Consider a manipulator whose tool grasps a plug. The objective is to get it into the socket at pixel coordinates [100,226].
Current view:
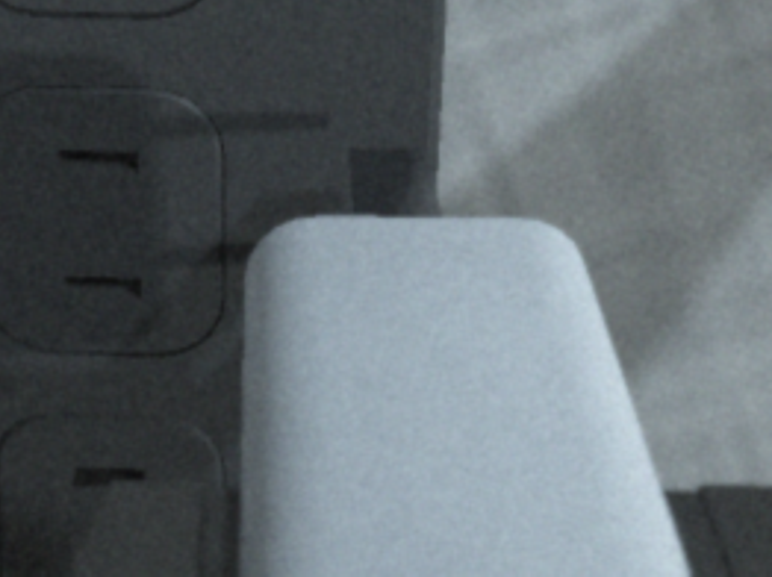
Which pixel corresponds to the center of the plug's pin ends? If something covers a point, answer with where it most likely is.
(385, 221)

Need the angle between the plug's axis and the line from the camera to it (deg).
34

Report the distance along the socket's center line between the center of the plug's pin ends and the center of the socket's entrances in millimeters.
6.3 mm

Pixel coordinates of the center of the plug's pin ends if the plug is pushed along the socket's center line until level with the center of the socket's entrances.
(381, 181)

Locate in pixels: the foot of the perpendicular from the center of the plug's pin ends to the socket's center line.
(90, 267)

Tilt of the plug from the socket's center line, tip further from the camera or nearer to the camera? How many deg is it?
2 degrees nearer

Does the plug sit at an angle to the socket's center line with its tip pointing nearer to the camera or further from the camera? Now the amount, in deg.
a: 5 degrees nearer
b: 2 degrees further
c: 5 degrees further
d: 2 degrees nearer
d

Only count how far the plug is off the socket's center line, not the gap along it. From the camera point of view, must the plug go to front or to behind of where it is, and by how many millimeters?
To behind, 6.7 mm

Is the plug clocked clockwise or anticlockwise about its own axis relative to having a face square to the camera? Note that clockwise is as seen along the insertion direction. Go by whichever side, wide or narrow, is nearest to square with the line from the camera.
Clockwise
